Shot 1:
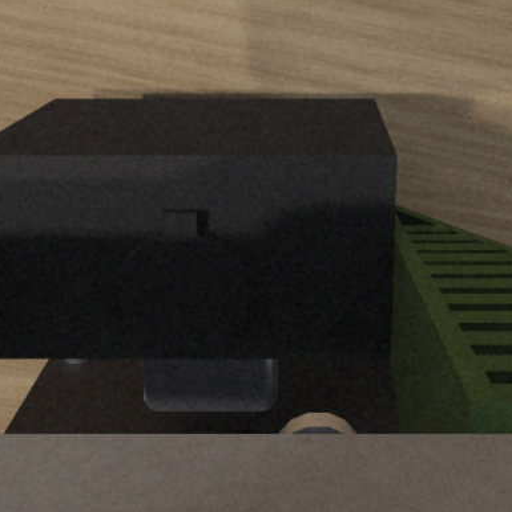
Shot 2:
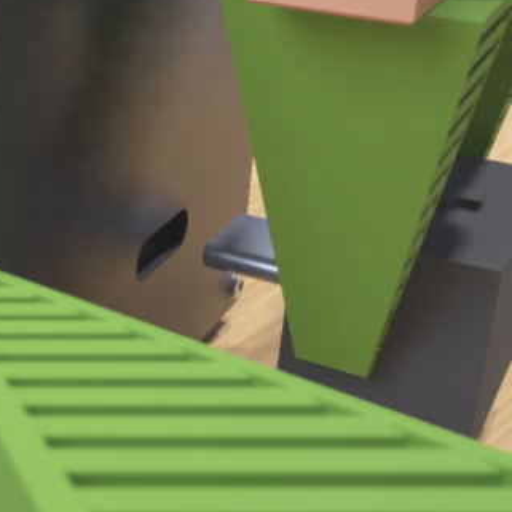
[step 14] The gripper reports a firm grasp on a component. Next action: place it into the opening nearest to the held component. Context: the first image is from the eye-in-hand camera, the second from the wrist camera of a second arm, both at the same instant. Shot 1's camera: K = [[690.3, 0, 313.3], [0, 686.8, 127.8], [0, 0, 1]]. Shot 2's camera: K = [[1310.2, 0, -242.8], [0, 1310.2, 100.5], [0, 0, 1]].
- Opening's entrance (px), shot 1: (306, 442)
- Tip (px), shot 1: (211, 402)
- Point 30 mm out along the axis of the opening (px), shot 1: (305, 276)
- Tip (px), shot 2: (222, 238)
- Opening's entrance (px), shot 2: (163, 244)
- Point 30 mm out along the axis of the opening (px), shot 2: (341, 286)
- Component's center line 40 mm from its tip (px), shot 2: (462, 296)
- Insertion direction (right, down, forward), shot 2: [-0.80, -0.16, 0.58]
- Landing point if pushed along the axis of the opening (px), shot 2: (192, 231)
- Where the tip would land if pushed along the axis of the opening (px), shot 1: (213, 430)
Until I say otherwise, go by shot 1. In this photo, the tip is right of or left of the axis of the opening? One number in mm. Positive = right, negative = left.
-15
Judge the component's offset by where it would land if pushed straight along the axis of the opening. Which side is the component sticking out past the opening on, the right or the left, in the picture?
left
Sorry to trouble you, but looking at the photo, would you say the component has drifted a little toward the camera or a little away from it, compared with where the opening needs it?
away
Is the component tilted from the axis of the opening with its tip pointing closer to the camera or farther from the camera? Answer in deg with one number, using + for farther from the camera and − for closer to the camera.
-1
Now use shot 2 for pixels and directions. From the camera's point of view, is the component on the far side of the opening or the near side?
The far side
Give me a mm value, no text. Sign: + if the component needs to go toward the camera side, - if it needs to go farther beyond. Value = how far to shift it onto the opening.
15
